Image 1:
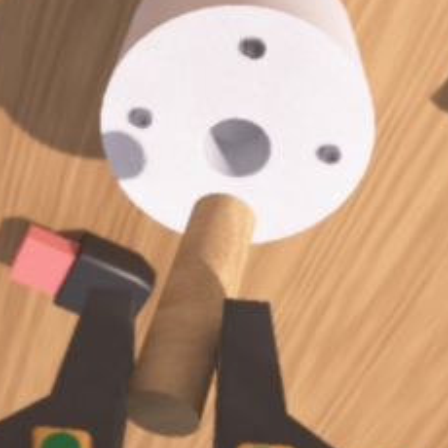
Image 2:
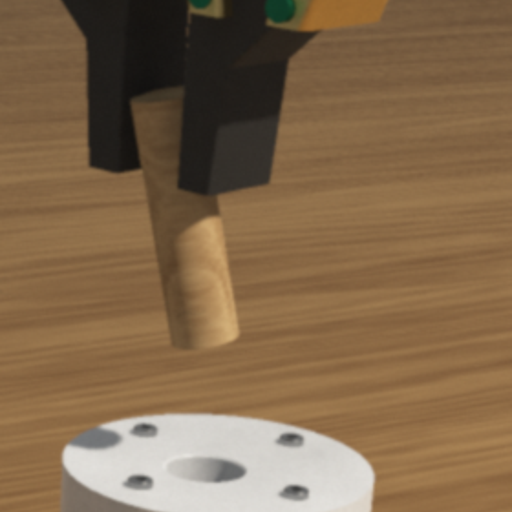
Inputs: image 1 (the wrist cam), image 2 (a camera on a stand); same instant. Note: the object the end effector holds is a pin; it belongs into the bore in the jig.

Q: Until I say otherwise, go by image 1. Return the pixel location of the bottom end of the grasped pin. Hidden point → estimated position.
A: (223, 217)

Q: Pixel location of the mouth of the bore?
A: (235, 149)

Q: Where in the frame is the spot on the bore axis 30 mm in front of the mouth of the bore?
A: (231, 242)

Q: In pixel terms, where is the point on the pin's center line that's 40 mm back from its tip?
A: (162, 409)

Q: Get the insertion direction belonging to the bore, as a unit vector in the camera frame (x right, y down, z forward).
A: [0.00, -0.67, 0.75]

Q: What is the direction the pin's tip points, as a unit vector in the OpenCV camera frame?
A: [0.19, -0.74, 0.65]

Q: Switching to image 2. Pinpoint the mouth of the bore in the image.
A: (205, 468)

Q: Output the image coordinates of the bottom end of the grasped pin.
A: (205, 338)

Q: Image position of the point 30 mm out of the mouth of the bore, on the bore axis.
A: (217, 295)

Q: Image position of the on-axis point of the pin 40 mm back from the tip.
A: (166, 100)

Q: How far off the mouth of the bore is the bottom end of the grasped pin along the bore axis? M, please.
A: 0.022 m

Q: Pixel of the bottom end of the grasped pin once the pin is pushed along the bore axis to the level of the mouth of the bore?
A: (196, 466)

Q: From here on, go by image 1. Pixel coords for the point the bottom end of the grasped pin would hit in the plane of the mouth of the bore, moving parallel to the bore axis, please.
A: (227, 151)

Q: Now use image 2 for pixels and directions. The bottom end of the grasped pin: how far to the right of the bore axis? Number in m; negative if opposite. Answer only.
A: -0.002

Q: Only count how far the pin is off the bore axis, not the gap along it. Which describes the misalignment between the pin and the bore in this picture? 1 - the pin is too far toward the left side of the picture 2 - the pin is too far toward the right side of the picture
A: 1

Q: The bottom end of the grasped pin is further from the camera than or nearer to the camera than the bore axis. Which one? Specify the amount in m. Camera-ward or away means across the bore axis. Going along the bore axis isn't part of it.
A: 0.000 m

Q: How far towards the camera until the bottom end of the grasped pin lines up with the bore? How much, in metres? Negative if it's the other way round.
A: 0.000

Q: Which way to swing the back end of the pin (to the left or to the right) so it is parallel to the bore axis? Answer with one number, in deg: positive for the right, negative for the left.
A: 12.7

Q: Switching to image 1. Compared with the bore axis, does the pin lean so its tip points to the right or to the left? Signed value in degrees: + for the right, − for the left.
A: 10.2

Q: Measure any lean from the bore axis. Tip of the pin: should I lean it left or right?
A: Left.

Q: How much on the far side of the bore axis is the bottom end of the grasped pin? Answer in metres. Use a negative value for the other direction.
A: 0.001
